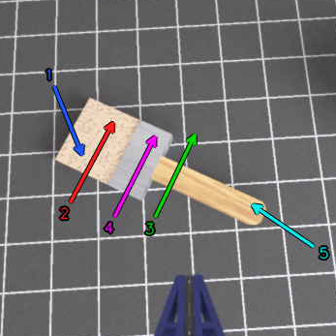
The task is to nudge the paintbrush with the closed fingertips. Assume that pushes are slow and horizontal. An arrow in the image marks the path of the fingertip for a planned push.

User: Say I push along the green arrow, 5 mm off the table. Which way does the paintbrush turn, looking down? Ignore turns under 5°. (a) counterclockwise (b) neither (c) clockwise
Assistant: a
